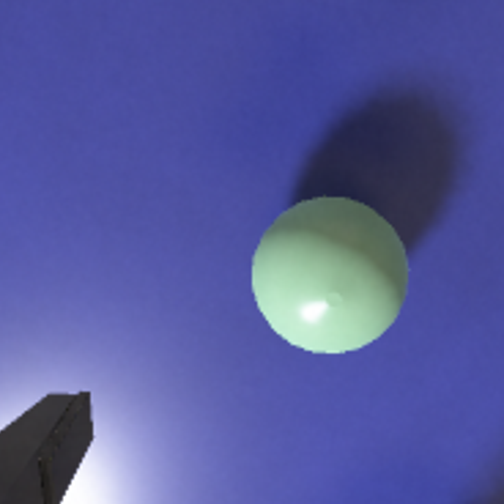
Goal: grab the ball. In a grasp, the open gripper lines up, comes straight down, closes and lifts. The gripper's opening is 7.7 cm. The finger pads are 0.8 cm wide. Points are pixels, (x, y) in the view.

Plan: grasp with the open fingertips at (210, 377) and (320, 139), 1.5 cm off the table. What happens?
A finger catches its edge, and pushes it aside.
